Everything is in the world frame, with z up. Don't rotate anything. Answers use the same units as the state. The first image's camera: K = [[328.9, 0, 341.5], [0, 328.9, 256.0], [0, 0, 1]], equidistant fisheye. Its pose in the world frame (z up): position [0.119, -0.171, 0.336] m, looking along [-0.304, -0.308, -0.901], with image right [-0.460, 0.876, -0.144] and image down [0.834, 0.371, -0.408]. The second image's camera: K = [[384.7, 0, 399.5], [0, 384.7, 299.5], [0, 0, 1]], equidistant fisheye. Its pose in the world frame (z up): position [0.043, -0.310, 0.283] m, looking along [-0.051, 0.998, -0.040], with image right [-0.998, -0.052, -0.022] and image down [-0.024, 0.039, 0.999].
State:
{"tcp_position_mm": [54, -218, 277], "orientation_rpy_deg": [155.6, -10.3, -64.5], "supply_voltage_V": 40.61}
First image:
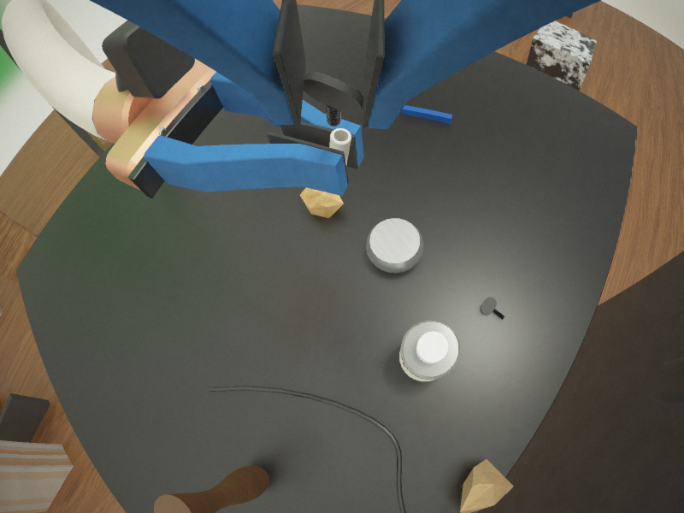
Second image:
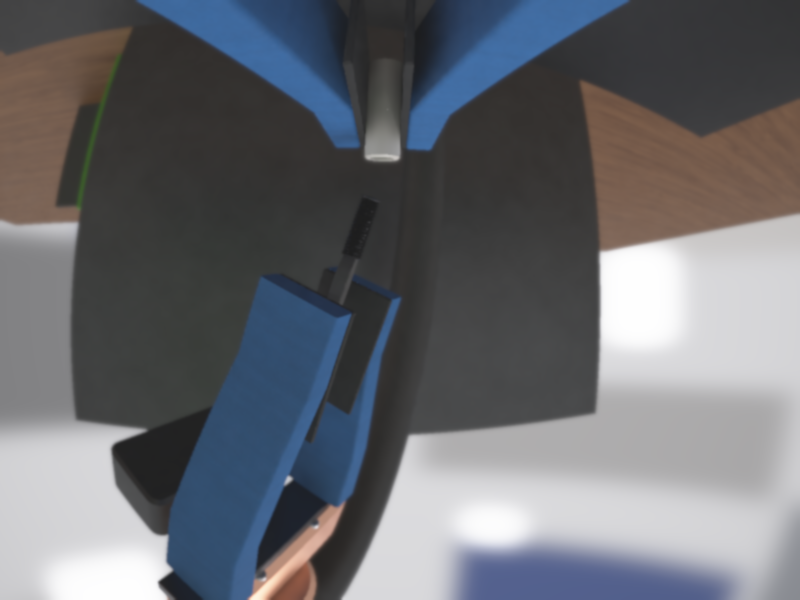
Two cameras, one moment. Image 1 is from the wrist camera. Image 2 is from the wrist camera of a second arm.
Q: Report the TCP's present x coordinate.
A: 54
